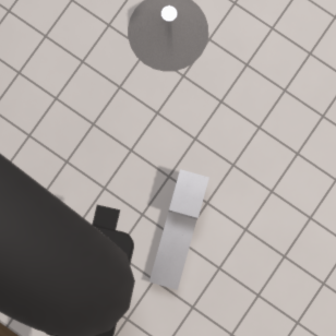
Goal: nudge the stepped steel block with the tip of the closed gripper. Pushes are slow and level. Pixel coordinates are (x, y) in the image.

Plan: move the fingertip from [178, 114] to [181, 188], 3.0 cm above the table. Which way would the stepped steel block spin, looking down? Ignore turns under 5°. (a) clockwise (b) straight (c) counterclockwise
b
